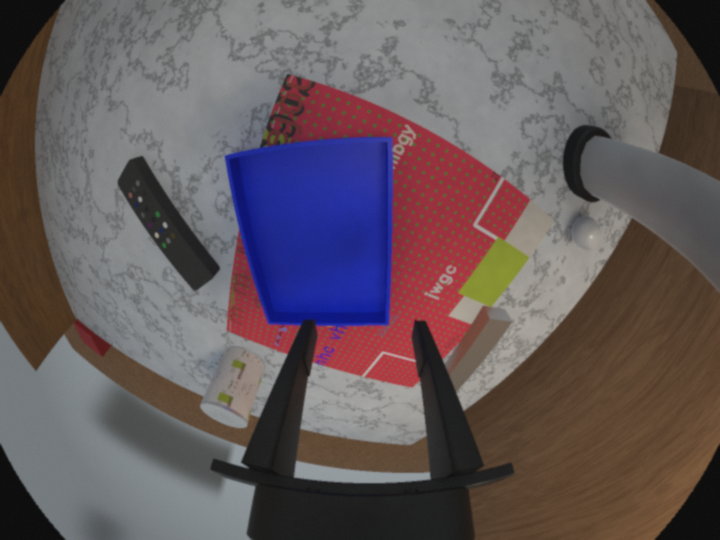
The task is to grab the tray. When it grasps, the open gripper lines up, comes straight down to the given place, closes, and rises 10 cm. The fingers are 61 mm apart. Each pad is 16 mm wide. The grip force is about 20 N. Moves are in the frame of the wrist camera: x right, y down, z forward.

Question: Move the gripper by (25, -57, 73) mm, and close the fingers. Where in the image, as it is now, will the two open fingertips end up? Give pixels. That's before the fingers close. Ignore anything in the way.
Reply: (357, 247) and (423, 248)

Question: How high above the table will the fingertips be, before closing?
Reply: 25 mm

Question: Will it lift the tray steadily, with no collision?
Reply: No.
